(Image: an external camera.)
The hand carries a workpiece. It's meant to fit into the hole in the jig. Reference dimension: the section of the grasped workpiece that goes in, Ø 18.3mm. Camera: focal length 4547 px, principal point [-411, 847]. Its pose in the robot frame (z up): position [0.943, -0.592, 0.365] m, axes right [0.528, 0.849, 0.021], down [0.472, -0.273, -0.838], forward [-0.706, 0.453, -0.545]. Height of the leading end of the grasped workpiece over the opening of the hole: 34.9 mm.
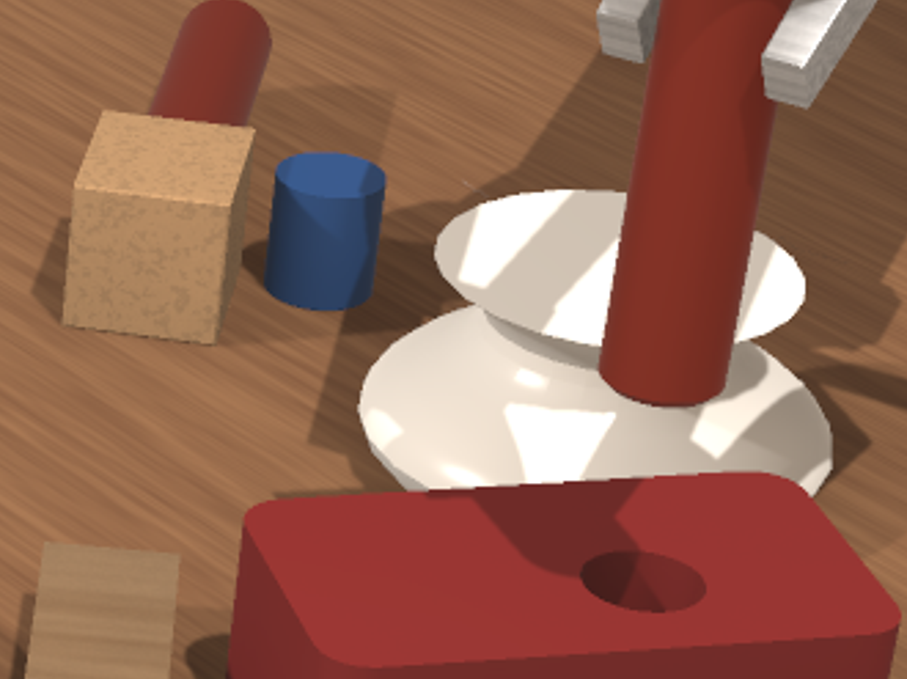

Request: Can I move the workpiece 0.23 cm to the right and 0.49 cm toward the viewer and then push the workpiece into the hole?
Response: No. That move goes the wrong way. Shift the workpiece 0.23 cm to the right and 0.49 cm away from the viewer. Then slide it straight in.

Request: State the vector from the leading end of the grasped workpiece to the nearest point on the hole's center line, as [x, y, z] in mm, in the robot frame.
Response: [-1.6, 5.2, 0.0]

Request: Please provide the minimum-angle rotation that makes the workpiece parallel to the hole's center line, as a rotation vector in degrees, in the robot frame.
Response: [2, 1, 0]

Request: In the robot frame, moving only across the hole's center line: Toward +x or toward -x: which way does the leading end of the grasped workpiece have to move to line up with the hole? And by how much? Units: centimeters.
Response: -x, 0.16 cm

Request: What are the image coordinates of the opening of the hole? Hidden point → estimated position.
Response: [643, 581]

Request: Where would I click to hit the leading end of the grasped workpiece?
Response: [659, 385]

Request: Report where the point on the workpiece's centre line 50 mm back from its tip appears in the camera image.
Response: [718, 58]

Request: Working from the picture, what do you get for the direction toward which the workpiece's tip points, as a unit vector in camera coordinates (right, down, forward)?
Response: [-0.04, 0.85, 0.52]

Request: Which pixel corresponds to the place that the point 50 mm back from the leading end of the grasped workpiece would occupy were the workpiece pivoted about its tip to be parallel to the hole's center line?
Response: [713, 62]

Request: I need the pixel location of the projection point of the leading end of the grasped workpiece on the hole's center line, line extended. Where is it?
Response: [678, 372]
